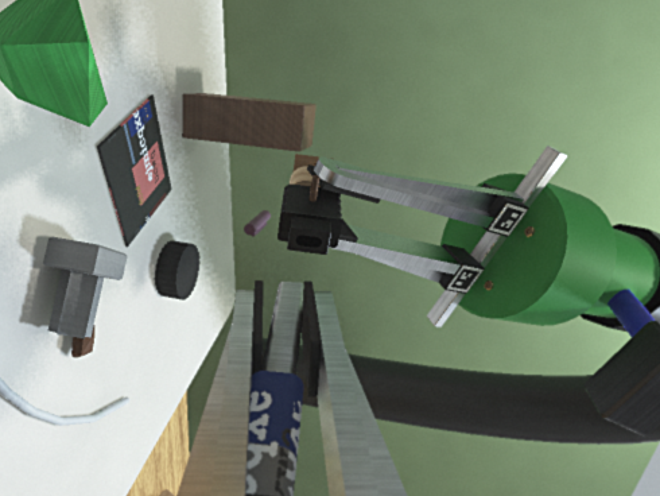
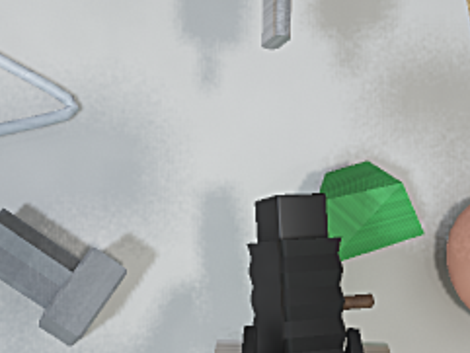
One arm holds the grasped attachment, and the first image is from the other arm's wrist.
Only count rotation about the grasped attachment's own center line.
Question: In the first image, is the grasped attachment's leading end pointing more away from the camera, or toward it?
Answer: Toward

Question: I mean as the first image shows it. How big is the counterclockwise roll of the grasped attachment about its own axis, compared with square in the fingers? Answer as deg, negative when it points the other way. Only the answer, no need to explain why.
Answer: 17

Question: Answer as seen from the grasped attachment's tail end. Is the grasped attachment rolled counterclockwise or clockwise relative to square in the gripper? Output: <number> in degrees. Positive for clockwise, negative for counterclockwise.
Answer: 17

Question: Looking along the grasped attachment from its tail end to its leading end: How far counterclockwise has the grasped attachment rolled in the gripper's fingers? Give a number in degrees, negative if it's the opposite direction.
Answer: -17

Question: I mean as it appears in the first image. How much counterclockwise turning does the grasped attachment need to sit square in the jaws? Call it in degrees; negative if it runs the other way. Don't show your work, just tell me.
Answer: -17
